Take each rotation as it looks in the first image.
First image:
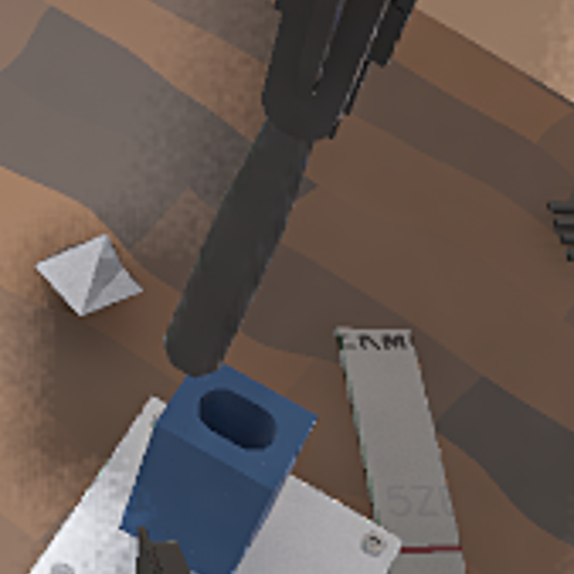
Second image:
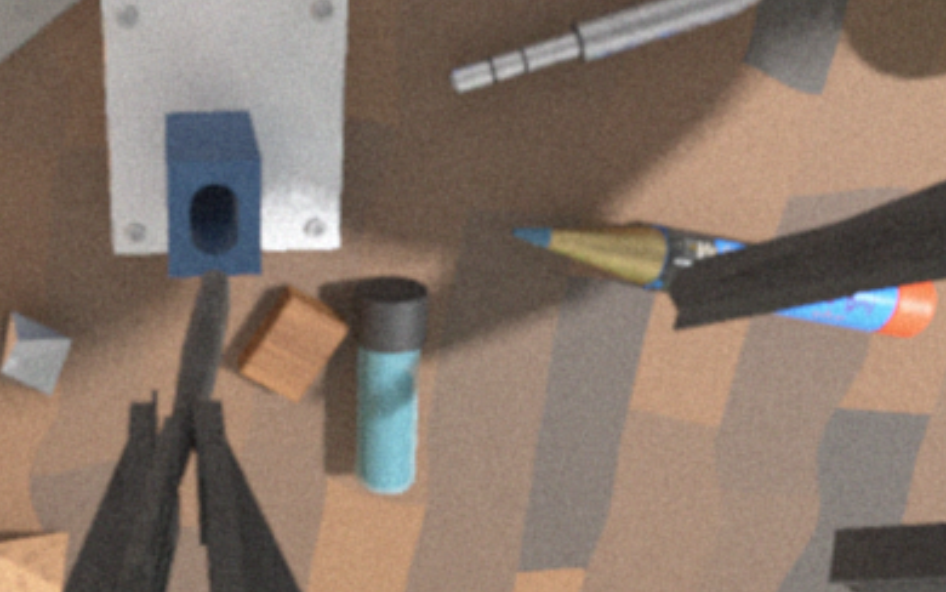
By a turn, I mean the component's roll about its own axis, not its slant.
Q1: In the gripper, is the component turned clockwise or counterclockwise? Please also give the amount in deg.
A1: 0°

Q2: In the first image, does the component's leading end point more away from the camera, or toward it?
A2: Away
